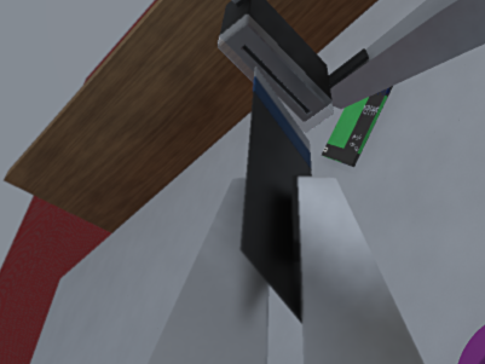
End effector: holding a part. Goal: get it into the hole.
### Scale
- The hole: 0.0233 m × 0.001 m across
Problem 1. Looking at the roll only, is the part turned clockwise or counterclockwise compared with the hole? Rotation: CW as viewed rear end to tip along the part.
Clockwise
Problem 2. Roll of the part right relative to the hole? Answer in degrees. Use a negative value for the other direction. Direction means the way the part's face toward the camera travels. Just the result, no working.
9
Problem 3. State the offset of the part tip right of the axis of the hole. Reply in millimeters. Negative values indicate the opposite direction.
1.4
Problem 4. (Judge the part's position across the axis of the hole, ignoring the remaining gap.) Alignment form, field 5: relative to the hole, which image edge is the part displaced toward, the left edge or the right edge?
Right edge
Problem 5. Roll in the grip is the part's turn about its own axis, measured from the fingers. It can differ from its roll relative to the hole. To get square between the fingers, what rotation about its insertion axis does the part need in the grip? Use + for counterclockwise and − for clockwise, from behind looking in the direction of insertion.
-31°
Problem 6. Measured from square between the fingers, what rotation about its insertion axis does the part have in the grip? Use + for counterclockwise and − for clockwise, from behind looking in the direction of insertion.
31°
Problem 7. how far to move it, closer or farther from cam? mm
closer, 1.6 mm
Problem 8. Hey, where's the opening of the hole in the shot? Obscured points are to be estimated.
x=277, y=80
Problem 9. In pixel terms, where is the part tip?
x=282, y=105
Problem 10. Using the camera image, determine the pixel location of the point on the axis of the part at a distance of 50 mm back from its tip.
x=283, y=290
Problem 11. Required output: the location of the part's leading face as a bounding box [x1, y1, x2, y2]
[255, 68, 308, 140]
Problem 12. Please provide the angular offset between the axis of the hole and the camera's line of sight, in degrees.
30°
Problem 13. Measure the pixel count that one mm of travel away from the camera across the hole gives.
3.7
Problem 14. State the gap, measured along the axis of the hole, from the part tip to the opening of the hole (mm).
8.1 mm
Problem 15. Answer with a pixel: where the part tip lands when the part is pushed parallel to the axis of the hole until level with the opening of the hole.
x=282, y=86
